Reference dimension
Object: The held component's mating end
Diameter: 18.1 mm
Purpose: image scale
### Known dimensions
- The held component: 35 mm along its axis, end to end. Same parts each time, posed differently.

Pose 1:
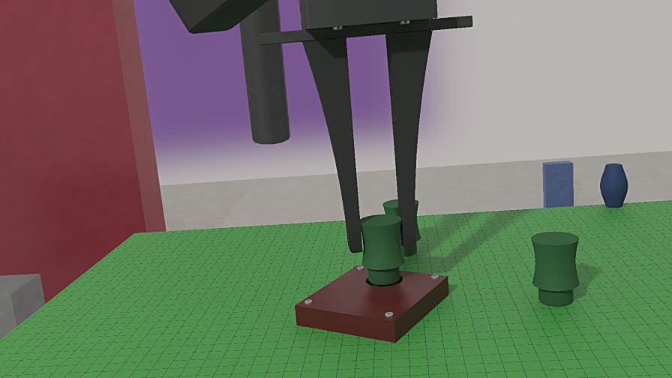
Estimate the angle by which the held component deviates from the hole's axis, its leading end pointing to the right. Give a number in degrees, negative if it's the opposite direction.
0
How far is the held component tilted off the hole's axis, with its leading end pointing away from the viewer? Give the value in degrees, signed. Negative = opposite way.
0
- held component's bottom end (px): (384,279)
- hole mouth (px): (384,279)
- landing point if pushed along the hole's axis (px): (384,279)

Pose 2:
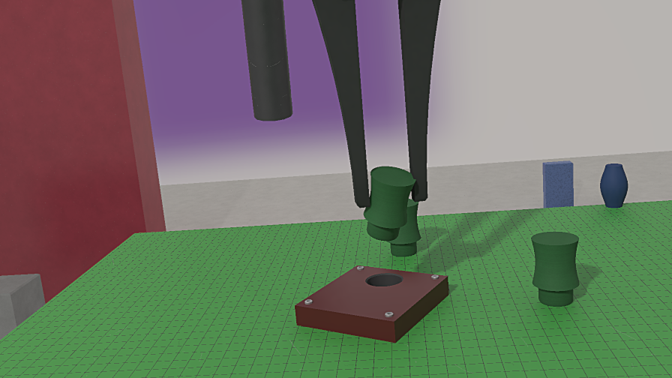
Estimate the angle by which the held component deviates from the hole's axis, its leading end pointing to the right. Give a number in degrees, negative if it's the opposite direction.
-13
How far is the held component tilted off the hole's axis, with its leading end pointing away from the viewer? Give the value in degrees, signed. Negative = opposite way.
13
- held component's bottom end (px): (382,233)
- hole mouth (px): (384,279)
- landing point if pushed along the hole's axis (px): (386,283)

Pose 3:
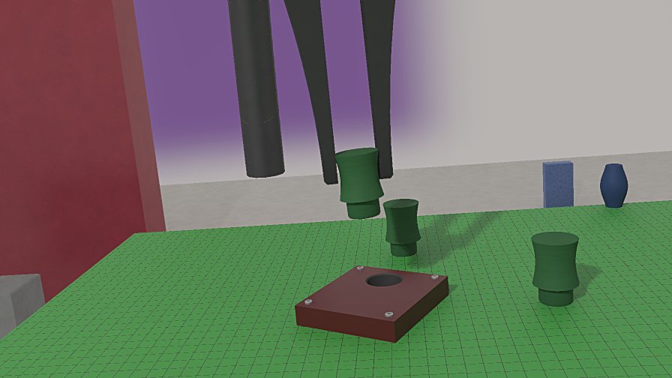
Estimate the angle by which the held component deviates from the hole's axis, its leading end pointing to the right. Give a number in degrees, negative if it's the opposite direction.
3
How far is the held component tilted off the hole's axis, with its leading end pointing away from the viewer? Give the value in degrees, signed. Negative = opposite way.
-1
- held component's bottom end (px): (364,215)
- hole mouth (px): (384,279)
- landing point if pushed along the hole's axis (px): (370,285)

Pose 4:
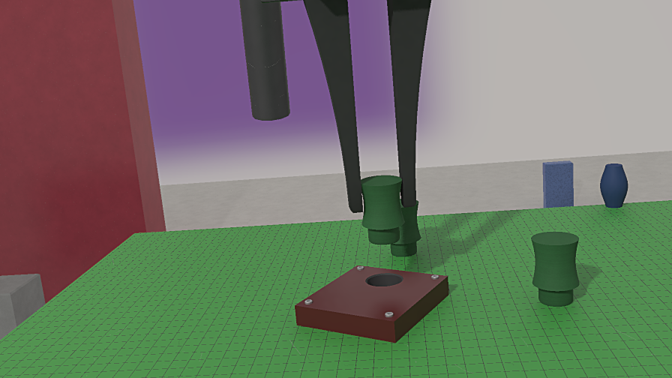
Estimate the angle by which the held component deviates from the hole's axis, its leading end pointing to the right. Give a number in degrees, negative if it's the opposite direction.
0
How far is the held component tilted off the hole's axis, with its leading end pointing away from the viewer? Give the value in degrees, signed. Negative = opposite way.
2
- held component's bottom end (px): (384,239)
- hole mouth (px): (384,279)
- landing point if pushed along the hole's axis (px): (386,275)

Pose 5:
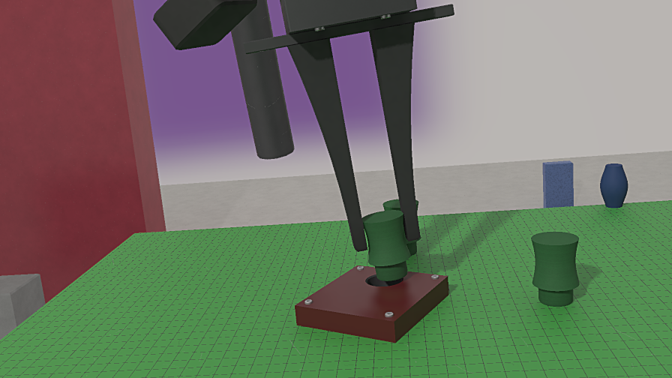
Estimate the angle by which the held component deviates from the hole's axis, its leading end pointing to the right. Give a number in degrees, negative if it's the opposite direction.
6
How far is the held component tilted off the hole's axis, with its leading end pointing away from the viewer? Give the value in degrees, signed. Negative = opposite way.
-1
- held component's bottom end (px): (392,275)
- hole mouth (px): (384,279)
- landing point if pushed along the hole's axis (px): (392,279)

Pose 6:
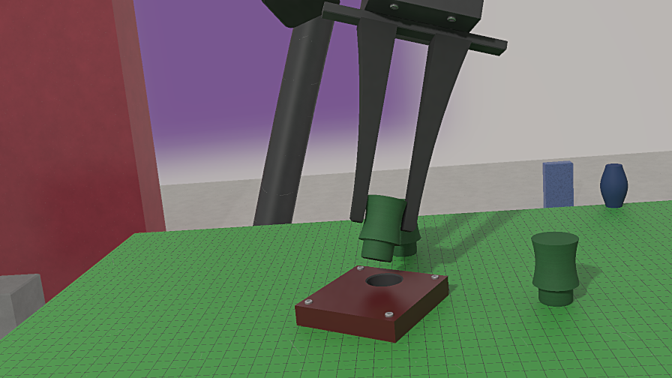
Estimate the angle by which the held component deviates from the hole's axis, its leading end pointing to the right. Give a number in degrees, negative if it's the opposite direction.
-14
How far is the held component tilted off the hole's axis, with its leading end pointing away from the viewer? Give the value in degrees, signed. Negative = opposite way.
-22
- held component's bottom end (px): (376,259)
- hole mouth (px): (384,279)
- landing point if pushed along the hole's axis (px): (377,279)
